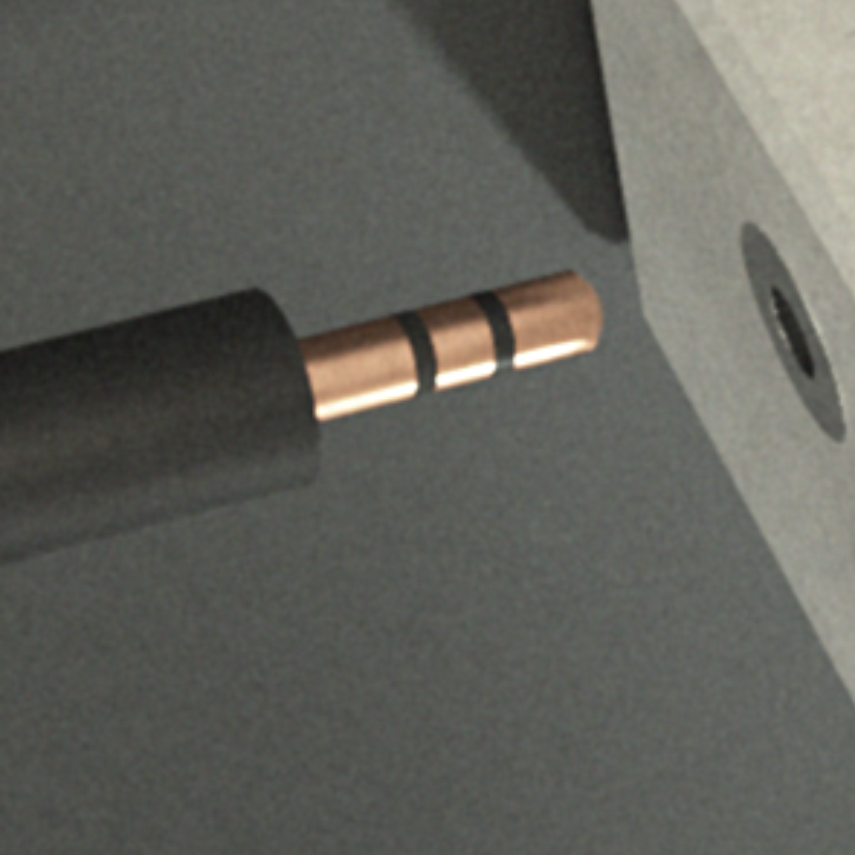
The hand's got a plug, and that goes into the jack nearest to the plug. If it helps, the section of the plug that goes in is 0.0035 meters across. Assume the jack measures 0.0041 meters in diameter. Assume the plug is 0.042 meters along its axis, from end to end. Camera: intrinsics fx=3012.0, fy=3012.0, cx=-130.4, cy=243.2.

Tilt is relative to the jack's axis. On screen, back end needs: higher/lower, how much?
Lower, 6°
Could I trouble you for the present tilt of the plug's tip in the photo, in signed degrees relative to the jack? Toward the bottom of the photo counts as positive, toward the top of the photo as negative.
+6°
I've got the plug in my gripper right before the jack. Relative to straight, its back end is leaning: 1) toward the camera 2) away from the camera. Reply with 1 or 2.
1
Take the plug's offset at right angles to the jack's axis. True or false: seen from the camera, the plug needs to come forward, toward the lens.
True
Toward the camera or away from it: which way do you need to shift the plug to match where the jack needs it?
Toward
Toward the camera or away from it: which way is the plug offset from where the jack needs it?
Away
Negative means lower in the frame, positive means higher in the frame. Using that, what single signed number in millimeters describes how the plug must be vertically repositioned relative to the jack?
-4 mm
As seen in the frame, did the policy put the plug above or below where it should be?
Above
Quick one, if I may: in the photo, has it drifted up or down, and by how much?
Up, 4 mm
